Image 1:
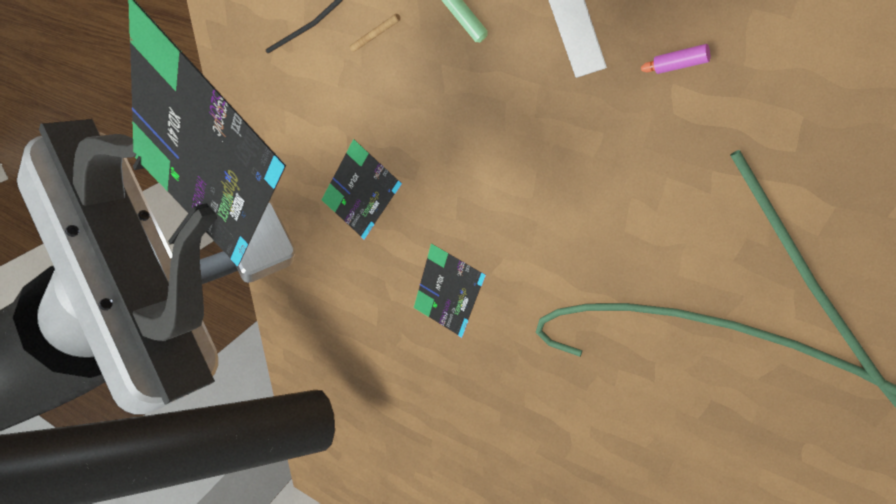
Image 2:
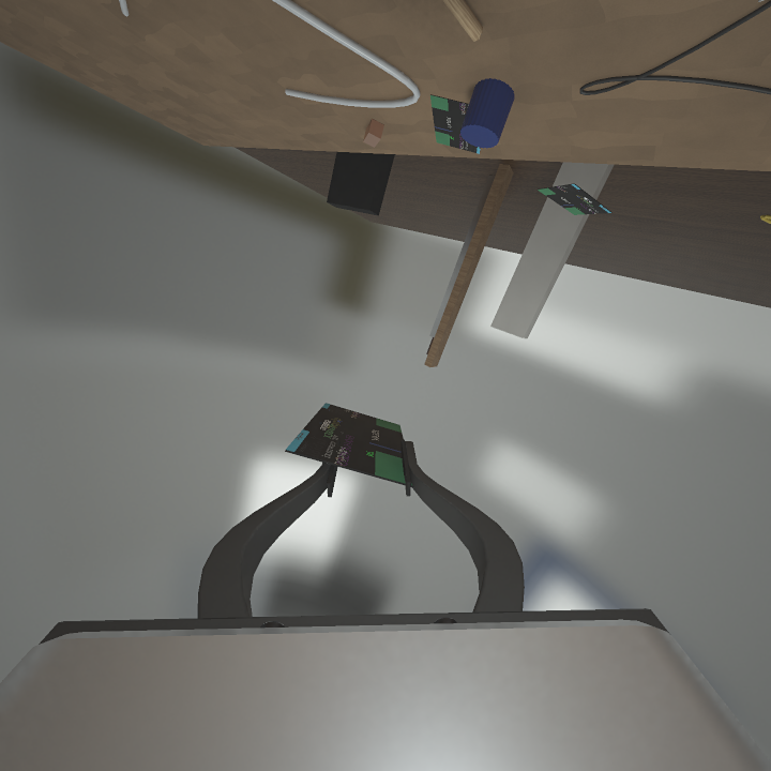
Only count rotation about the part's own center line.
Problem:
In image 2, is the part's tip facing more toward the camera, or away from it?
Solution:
Away

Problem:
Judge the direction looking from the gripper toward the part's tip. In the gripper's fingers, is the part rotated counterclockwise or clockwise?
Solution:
Clockwise
